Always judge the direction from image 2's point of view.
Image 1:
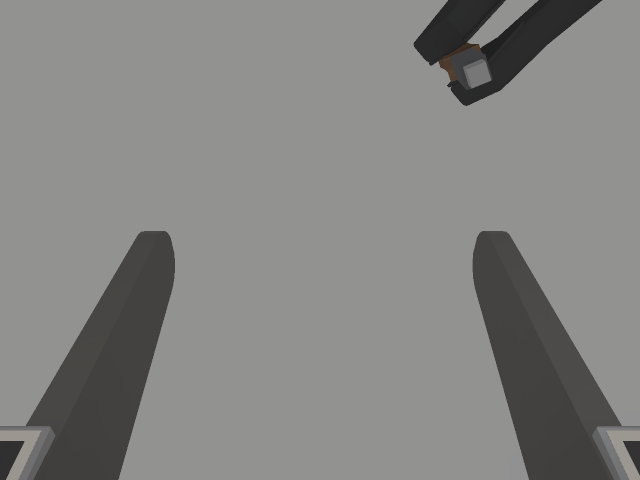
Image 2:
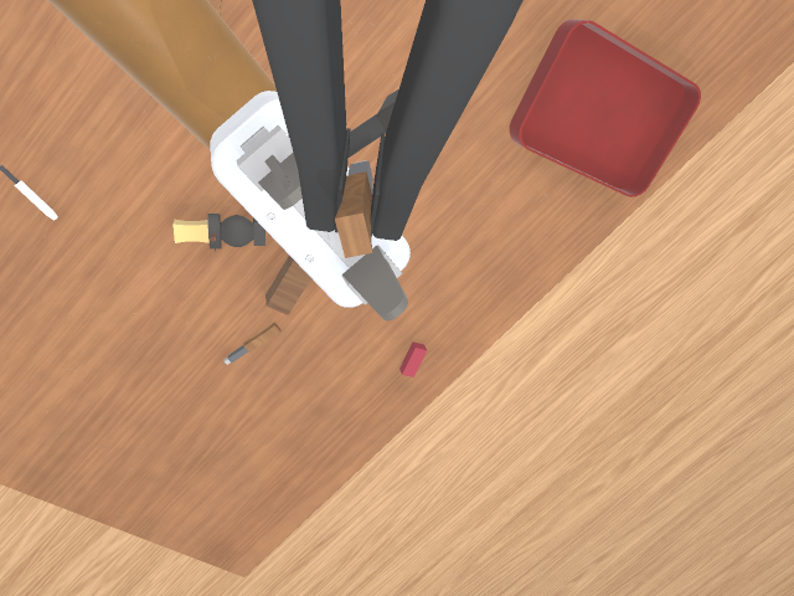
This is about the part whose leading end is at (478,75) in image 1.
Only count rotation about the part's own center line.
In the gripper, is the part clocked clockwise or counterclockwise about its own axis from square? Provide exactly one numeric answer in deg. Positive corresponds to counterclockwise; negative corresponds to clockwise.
20
